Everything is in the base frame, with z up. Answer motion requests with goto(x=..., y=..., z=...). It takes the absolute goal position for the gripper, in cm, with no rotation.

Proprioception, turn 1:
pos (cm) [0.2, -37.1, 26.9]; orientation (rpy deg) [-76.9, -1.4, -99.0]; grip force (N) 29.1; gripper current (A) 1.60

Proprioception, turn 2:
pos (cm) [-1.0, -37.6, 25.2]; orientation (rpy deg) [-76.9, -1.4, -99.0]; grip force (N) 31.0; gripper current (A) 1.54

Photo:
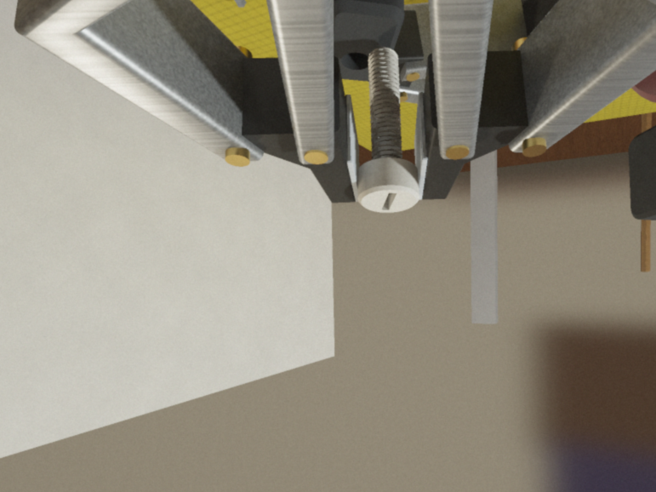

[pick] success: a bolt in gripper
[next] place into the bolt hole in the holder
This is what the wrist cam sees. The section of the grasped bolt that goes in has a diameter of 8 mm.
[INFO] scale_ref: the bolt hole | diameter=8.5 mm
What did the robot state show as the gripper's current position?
[-1.0, -37.6, 25.2]
